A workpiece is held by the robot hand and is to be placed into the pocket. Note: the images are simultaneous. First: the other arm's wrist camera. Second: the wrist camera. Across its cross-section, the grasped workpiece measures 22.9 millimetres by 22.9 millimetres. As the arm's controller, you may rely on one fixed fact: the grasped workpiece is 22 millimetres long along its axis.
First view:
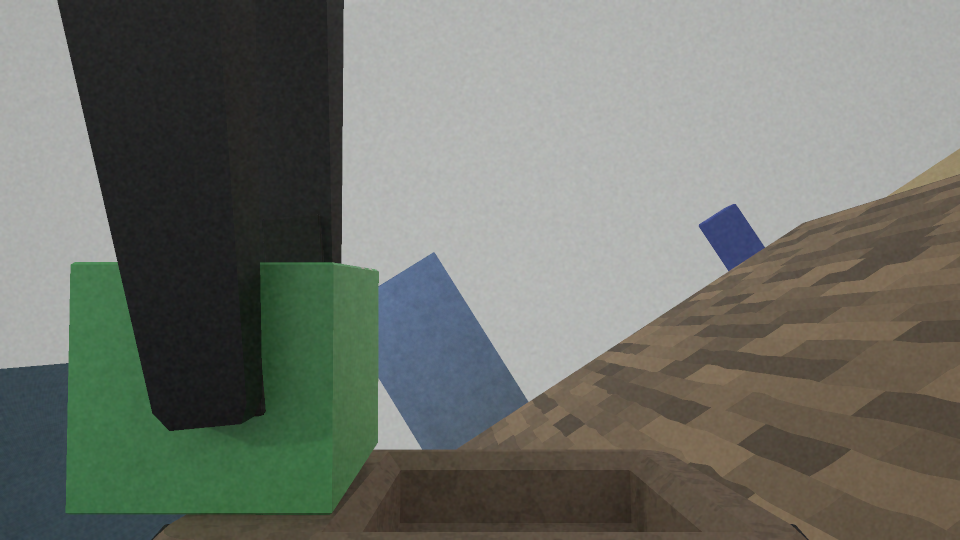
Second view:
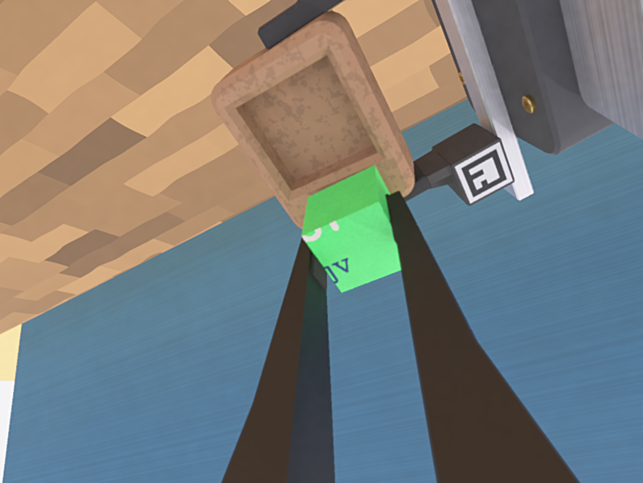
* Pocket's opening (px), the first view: [523, 481]
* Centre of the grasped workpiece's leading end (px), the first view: [250, 473]
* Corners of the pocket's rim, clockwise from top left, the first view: [401, 454], [629, 454], [722, 524], [352, 524]
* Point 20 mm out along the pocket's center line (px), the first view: [521, 296]
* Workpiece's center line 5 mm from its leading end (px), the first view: [250, 425]
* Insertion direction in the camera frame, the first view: [0.00, 0.99, -0.12]
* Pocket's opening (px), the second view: [306, 133]
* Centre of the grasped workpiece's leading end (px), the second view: [357, 209]
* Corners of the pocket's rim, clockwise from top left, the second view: [233, 110], [325, 57], [377, 155], [290, 194]
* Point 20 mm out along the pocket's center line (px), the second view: [292, 166]
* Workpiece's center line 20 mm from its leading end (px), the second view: [358, 247]
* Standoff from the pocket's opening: 0.1 cm
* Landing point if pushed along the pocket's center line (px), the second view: [357, 207]
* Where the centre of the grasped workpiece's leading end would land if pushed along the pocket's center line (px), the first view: [249, 485]
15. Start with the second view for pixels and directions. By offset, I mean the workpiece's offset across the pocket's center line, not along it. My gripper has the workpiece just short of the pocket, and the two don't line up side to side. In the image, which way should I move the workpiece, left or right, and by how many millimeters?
Left, 20 mm
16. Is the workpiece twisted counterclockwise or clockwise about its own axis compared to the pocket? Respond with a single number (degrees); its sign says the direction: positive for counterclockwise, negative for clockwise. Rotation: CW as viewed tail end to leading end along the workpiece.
0.0
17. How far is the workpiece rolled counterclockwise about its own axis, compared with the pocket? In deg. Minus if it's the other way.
0.0
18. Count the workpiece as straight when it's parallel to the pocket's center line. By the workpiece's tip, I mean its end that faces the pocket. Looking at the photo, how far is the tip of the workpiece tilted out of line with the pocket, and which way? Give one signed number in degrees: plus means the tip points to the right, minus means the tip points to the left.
-4.1°
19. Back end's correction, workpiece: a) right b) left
b
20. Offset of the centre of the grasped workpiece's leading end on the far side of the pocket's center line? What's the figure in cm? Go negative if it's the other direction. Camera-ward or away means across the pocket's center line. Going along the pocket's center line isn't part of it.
2.1
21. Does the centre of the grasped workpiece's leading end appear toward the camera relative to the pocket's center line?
No
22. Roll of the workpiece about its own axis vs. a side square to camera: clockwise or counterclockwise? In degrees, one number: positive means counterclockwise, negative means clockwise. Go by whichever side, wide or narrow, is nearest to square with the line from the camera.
25.6
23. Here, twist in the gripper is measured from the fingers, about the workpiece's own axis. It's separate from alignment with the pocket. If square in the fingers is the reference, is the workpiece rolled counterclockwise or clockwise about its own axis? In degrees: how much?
0.0°
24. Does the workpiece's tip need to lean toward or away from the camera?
It needs to lean toward the camera.
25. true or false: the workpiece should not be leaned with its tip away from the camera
true
